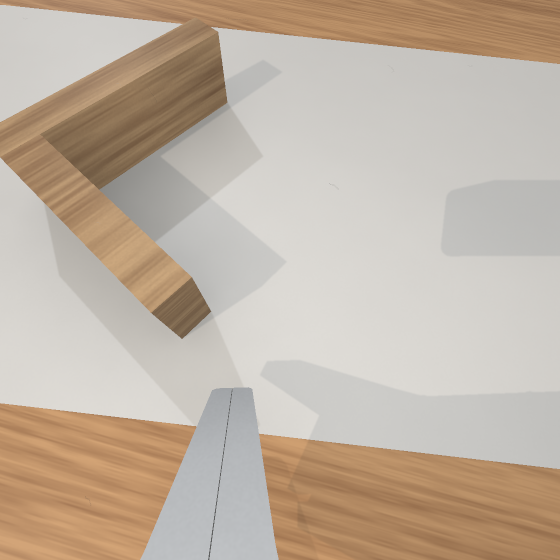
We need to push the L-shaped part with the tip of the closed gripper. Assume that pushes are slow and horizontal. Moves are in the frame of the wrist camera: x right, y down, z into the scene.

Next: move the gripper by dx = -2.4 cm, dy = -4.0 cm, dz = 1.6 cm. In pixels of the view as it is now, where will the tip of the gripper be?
(169, 259)

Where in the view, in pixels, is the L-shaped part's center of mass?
(122, 164)

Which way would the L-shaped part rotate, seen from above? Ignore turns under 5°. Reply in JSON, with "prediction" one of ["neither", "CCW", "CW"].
{"prediction": "neither"}

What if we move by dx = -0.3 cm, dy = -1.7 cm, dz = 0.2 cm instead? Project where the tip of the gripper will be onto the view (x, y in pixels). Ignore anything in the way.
(225, 330)

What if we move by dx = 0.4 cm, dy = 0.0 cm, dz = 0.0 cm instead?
(248, 392)
